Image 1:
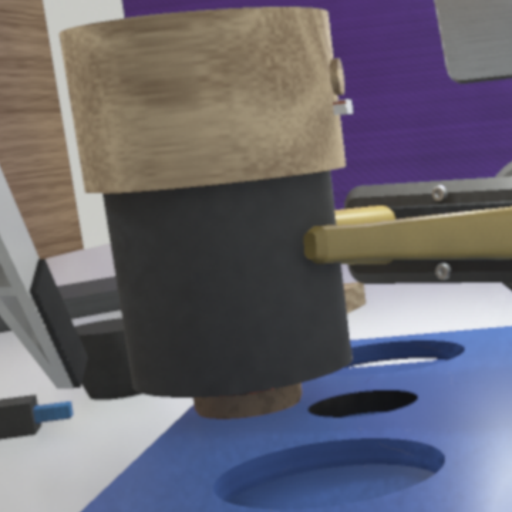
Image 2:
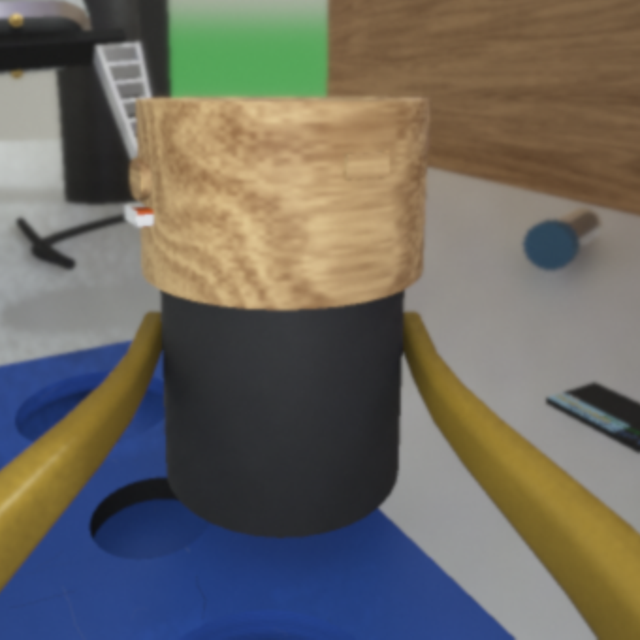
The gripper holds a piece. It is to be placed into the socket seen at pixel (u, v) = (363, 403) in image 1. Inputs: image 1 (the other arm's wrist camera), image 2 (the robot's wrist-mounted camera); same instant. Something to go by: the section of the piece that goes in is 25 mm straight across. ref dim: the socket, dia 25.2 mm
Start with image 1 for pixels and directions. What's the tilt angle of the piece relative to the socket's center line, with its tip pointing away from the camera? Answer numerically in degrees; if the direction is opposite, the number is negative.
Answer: 0
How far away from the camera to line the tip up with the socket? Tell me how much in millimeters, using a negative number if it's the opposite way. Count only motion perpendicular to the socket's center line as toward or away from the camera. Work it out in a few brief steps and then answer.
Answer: Image 1: tip at (249, 405), socket at (363, 403)
Image 2: tip at (282, 490), socket at (152, 514)
Let g be the gap along the axis, d the offset away from image 1's camera, and s the offset to the right in image 1
s ≈ -25.8 mm
In image 1 it looks 2.5 mm out along the axis: 0.97 g + 0.23 d + 0.01 s = 2.5
In image 2 it looks 0.8 mm out along the axis: 0.81 g - 0.53 d - 0.27 s = 0.8
Solving: g = 0.1 mm, d = 11.7 mm
Answer: -11.7
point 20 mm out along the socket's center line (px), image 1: (352, 316)
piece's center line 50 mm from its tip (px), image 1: (219, 190)
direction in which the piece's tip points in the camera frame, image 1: [0.09, 0.97, 0.22]
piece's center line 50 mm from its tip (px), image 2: (282, 273)
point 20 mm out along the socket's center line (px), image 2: (149, 426)
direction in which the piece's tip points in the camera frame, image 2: [0.00, 0.99, 0.16]
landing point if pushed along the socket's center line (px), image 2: (282, 491)
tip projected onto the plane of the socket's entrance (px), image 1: (249, 406)
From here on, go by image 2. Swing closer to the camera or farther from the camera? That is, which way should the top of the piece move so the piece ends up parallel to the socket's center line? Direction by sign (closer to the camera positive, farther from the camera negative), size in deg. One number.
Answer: 0
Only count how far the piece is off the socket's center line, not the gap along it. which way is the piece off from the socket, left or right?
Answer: right
